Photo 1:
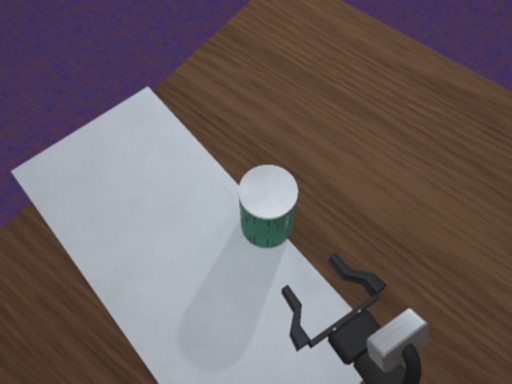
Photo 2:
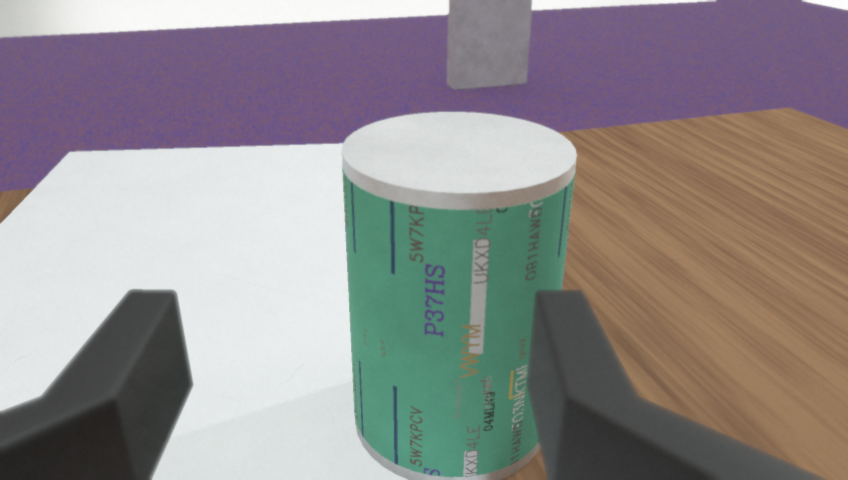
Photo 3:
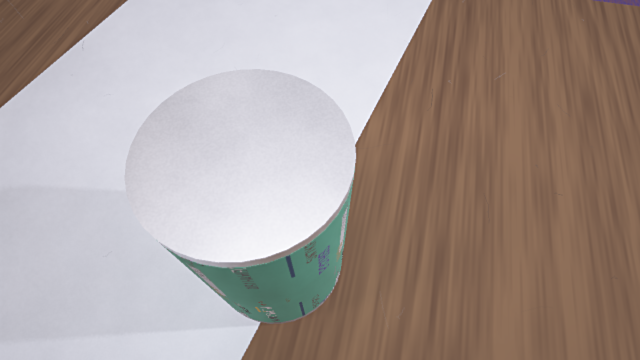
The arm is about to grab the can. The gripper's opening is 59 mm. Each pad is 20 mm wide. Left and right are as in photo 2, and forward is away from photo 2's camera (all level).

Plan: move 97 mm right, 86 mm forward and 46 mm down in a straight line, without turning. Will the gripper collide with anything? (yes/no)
no
